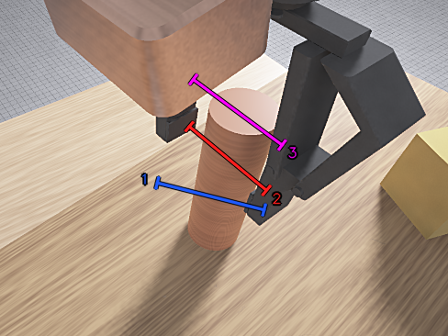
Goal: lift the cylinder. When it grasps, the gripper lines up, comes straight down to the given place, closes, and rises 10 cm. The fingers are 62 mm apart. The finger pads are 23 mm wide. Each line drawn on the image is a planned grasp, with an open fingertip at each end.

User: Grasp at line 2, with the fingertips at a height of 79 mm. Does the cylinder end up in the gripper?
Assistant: Yes.
